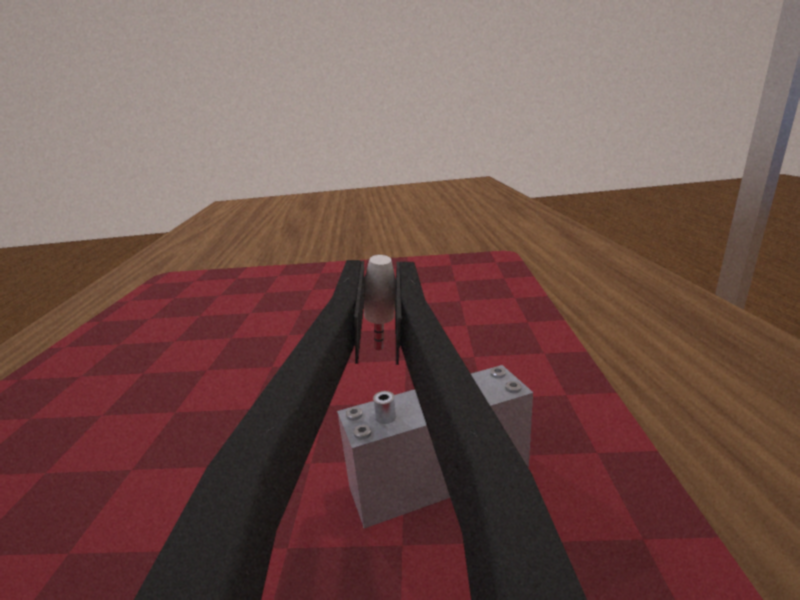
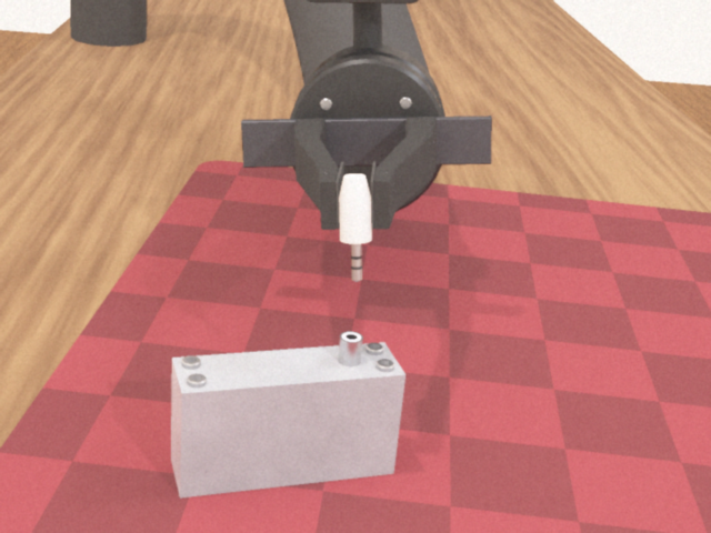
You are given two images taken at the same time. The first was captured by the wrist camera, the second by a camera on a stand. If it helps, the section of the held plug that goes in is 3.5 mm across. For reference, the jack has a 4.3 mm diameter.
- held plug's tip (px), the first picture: (378, 348)
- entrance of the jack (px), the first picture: (383, 397)
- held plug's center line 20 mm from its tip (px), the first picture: (379, 300)
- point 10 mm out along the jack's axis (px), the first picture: (381, 374)
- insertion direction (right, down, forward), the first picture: [0.08, 0.91, 0.41]
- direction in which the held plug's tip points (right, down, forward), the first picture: [-0.04, 0.85, 0.52]
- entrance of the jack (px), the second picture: (351, 337)
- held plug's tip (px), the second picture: (356, 280)
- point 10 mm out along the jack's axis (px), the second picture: (354, 310)
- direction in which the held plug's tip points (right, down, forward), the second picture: [0.02, 0.96, 0.29]
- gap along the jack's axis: 21.1 mm
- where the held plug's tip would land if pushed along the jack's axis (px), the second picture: (351, 337)
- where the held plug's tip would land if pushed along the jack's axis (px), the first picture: (383, 397)
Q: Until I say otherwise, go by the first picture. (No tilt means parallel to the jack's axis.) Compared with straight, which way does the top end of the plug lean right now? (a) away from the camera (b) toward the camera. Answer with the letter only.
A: b
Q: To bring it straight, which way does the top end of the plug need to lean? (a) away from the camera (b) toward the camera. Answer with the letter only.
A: a
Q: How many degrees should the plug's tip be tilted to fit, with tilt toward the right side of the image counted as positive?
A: 6°
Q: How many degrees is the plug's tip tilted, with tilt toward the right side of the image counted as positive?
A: -6°
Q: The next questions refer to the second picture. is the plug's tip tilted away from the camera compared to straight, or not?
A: no
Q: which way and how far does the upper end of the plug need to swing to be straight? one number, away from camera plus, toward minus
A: -7°
